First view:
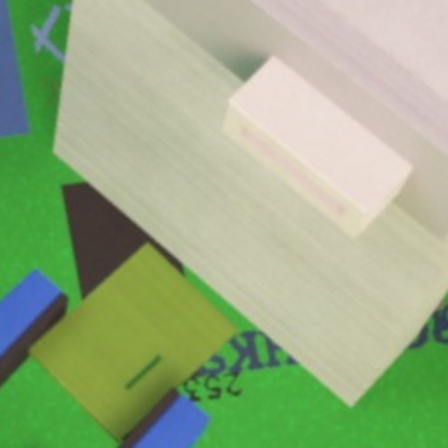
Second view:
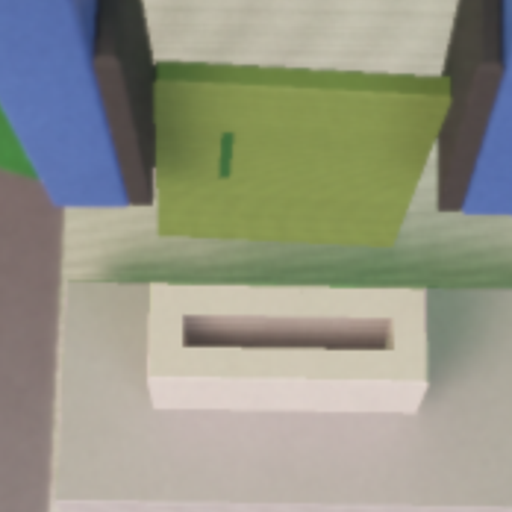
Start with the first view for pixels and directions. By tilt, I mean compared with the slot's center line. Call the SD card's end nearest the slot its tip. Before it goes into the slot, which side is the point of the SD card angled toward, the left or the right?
It's angled toward the right.
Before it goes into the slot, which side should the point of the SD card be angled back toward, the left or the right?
It should be angled back toward the left.
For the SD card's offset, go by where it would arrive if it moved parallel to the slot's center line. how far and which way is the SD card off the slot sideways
2.1 mm right
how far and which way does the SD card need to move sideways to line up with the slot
2.1 mm left
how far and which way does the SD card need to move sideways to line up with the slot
2.1 mm left
